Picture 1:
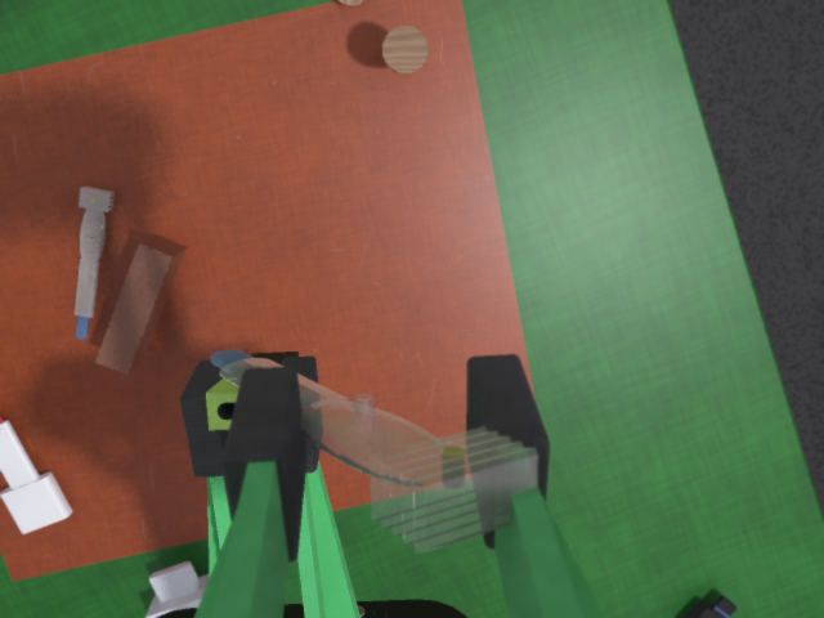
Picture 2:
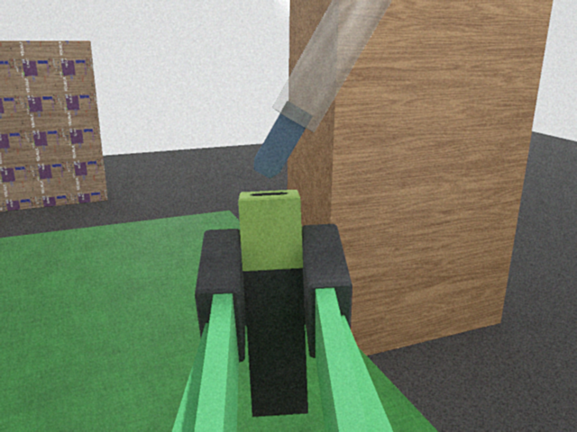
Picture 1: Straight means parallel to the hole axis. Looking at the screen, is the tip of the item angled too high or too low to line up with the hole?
Too high
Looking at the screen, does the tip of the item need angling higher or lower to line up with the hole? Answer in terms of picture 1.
Lower
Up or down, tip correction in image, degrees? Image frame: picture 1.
Down 2.2°
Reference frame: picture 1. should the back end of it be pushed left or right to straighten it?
left
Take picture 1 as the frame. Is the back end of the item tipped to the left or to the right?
right
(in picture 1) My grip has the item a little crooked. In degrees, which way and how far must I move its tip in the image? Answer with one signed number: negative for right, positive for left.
-32.5°
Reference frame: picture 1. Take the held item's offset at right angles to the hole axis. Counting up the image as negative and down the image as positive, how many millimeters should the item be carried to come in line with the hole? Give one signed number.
+12.4 mm
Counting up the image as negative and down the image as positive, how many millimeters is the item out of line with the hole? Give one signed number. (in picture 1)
-12.4 mm
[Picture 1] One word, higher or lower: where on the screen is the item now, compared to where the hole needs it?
higher
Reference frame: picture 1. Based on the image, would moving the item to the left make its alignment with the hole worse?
Yes
